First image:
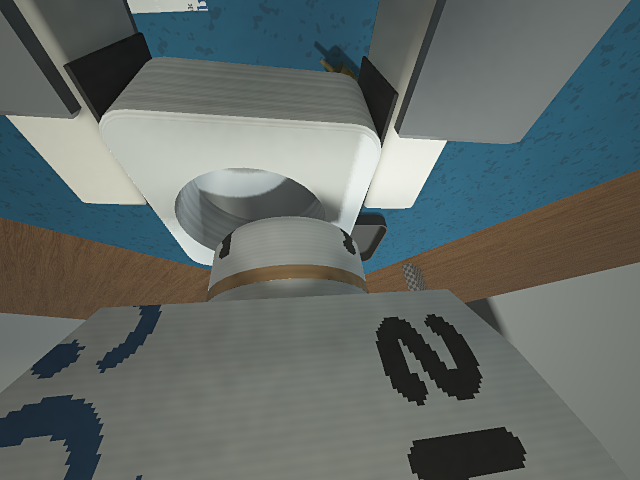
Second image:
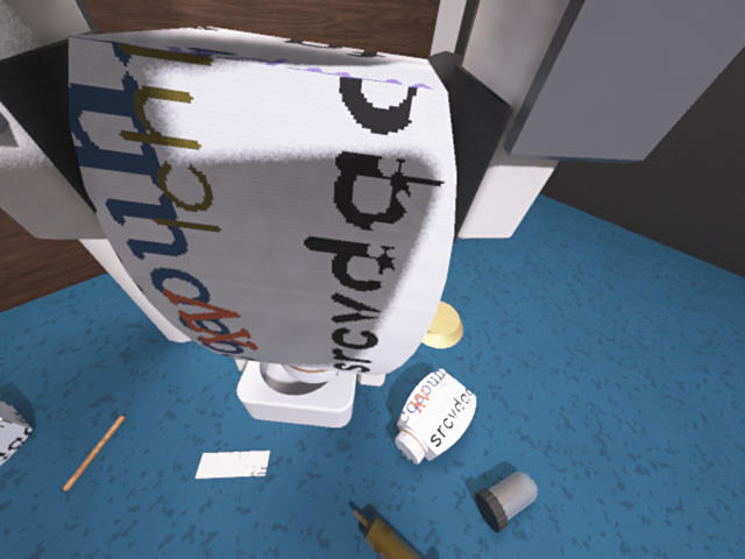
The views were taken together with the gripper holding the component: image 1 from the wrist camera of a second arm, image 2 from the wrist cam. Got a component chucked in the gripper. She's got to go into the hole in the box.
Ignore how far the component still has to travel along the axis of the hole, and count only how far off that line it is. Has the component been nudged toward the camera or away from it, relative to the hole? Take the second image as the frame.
Toward it
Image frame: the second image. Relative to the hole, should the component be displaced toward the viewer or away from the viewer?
Away from the viewer
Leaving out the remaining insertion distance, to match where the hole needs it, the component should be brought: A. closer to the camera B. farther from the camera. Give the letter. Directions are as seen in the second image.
B
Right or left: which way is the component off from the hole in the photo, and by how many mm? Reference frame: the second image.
Right, 7.1 mm
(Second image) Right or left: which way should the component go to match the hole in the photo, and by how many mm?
Left, 7.1 mm
